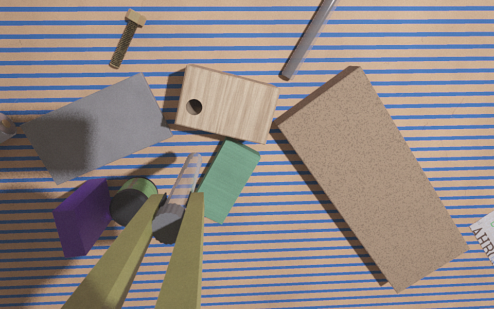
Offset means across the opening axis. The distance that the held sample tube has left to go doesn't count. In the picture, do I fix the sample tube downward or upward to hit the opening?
Fix it upward in the picture.
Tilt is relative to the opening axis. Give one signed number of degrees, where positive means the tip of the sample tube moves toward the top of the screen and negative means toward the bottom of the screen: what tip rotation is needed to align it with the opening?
2
